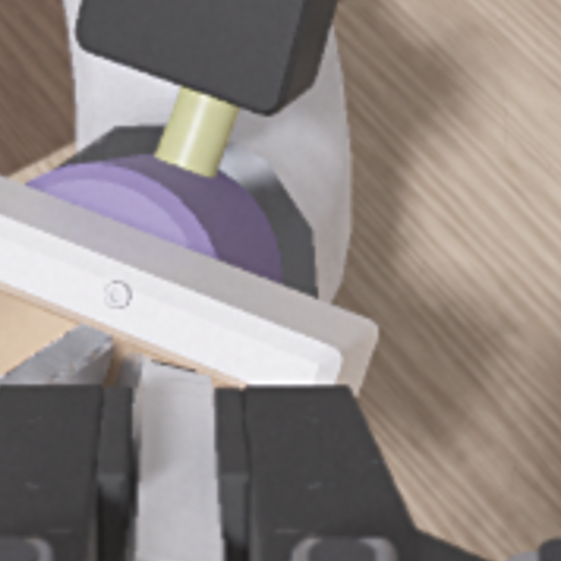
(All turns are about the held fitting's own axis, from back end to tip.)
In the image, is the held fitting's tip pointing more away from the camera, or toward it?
Away
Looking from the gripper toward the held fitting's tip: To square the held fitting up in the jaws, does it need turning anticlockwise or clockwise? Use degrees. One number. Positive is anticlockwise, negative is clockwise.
14
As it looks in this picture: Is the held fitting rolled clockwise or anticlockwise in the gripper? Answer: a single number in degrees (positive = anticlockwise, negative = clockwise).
-14
